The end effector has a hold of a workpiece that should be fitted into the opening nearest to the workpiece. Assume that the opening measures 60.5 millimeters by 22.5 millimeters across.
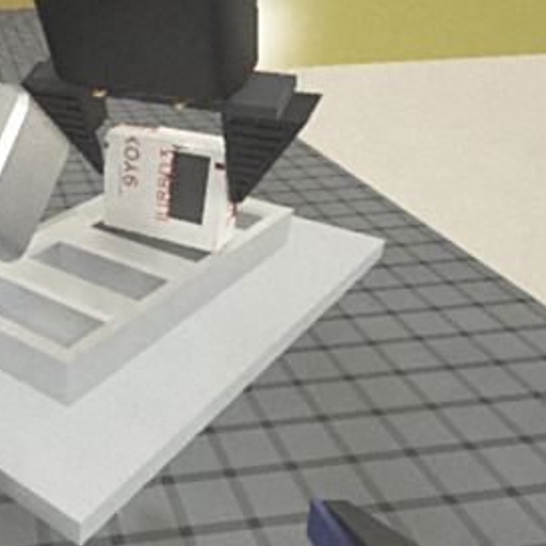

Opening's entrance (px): [152, 232]
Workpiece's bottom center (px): [165, 231]
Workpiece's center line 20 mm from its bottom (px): [169, 190]
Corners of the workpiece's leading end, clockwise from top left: [104, 224], [123, 213], [229, 239], [213, 252]
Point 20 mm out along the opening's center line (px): [155, 191]
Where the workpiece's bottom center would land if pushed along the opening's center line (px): [165, 232]
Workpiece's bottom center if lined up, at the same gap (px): [152, 231]
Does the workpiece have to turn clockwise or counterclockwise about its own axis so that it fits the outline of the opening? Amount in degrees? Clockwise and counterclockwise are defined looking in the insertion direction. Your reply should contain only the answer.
7° clockwise
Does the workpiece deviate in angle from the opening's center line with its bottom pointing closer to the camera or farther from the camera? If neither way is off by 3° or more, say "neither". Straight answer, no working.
neither
